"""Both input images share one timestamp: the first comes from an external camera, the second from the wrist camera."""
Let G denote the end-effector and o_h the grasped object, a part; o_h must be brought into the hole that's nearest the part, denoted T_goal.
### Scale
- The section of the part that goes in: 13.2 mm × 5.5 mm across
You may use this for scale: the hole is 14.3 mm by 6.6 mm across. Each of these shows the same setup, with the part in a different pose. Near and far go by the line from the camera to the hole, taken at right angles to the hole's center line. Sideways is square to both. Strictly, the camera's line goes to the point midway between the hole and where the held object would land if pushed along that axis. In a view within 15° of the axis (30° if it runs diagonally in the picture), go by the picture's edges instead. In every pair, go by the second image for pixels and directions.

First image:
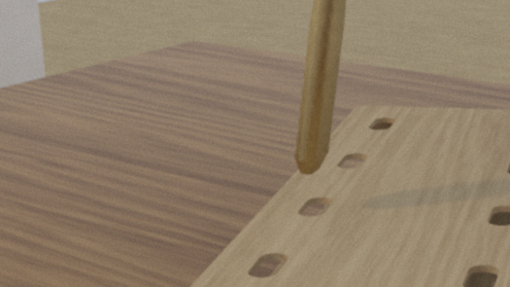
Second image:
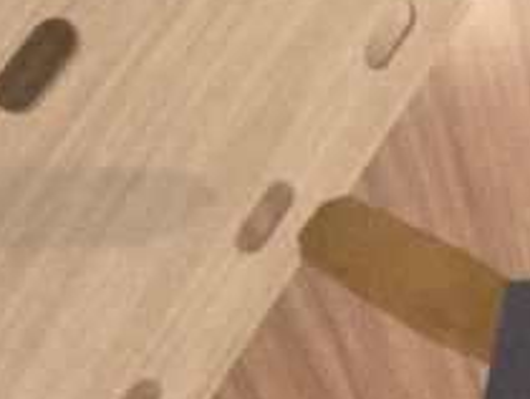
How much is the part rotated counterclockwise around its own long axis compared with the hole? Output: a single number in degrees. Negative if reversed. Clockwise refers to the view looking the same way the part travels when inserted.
-6
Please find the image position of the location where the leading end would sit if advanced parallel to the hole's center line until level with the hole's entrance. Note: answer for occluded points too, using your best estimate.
(277, 200)

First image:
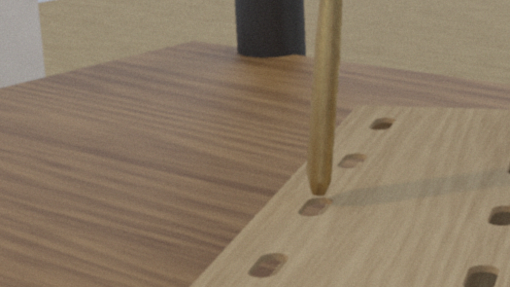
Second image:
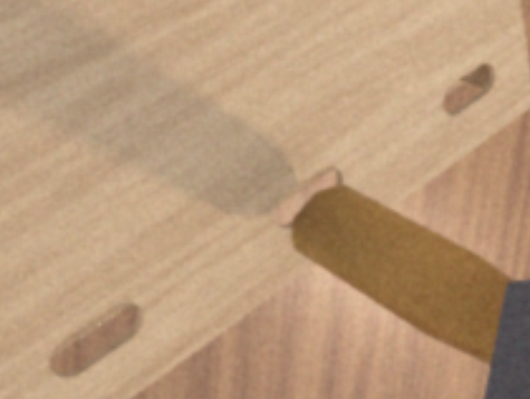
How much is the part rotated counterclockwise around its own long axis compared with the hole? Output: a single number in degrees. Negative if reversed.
21
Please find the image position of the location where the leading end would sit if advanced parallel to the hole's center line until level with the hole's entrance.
(298, 204)

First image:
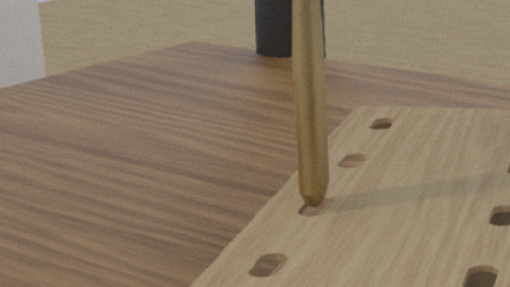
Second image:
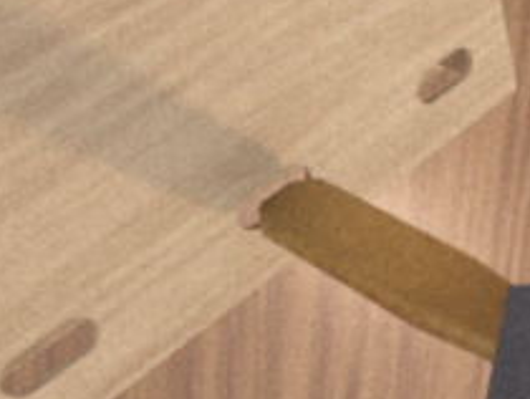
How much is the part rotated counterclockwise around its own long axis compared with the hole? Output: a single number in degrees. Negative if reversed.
0
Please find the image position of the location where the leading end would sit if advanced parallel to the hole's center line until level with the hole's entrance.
(275, 196)
